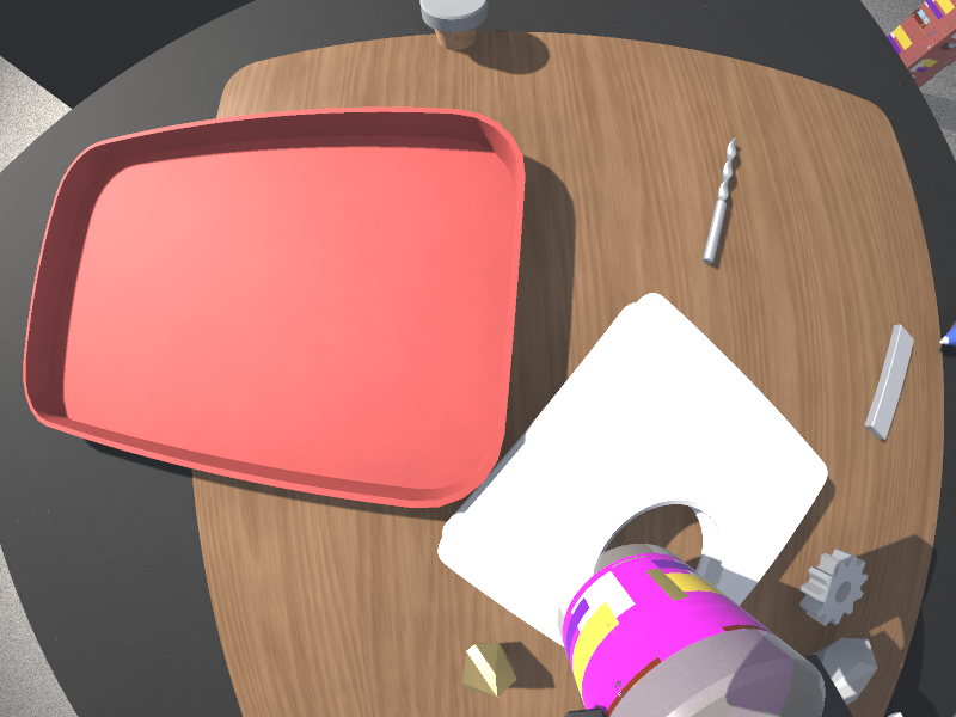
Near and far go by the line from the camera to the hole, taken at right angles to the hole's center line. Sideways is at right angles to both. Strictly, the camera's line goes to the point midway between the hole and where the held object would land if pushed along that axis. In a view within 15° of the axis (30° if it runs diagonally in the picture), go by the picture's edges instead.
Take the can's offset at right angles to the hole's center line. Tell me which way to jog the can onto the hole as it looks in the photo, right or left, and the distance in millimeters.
Right, 16.8 millimeters
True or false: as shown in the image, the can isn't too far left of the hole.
False
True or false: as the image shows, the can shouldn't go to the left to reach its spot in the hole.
True
